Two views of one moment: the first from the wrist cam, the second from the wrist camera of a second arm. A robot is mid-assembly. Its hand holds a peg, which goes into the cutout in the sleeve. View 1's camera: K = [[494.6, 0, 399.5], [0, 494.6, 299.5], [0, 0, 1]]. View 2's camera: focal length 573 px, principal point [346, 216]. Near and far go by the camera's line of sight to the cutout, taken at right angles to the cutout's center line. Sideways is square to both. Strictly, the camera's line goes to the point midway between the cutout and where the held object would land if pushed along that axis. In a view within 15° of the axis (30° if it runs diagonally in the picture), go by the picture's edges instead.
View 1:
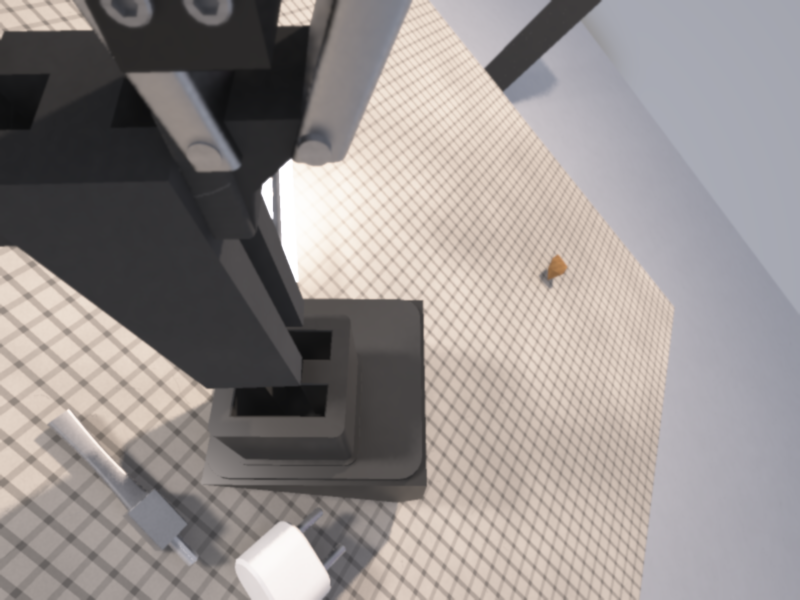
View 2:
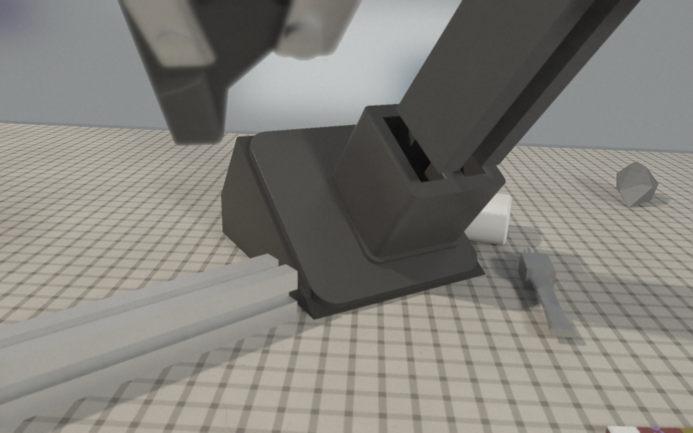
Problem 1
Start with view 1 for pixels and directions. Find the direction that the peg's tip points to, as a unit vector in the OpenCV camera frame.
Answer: [-0.01, 0.42, 0.91]

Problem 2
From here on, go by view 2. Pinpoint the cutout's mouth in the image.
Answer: [435, 145]

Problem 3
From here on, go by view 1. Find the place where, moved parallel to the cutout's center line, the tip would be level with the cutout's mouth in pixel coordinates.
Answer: [265, 357]

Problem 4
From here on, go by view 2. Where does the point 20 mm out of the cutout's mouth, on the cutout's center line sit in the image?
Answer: [459, 109]

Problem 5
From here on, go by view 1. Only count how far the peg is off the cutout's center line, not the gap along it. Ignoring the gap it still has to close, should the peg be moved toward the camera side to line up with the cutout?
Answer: Yes

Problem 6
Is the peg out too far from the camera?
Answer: Yes

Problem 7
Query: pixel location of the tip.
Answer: [257, 343]

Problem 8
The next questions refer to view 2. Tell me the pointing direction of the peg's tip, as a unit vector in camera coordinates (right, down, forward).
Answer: [-0.38, 0.60, 0.70]

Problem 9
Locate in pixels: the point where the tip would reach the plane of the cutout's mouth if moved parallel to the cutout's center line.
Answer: [432, 159]

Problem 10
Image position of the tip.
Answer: [447, 137]

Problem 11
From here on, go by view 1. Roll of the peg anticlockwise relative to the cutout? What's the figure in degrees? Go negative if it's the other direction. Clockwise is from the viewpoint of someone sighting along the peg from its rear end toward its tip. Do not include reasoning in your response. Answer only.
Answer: 2.7

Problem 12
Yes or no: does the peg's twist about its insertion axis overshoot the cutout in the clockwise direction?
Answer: No

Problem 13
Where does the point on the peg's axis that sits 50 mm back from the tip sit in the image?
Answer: [209, 277]

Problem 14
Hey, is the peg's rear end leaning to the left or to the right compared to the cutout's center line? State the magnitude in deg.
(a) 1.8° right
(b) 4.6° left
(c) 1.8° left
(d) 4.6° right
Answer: c

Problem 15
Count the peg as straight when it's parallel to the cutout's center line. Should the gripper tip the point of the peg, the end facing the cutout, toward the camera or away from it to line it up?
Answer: Toward the camera

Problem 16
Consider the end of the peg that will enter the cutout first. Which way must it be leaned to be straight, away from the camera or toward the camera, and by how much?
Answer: Toward the camera, 3.3°

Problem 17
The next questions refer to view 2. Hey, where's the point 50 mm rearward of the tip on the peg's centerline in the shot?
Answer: [528, 26]

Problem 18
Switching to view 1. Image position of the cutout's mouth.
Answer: [283, 371]

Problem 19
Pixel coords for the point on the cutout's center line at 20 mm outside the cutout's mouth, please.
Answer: [271, 350]
